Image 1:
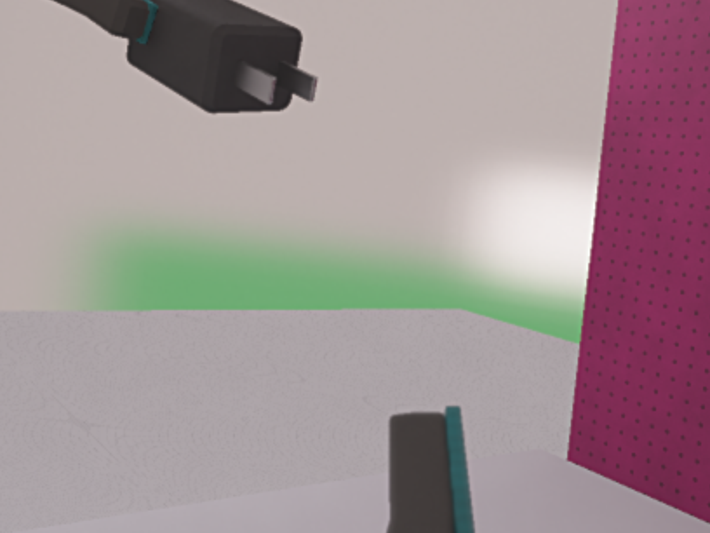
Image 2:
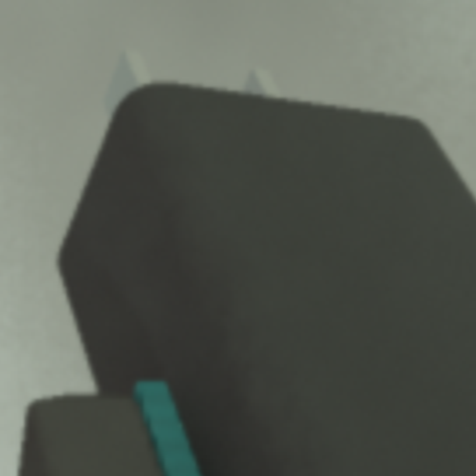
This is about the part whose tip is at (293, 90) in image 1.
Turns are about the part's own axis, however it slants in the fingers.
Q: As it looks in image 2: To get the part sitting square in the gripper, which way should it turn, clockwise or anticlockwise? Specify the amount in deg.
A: 10° anticlockwise

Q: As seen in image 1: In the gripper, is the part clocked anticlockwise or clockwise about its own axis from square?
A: Anticlockwise
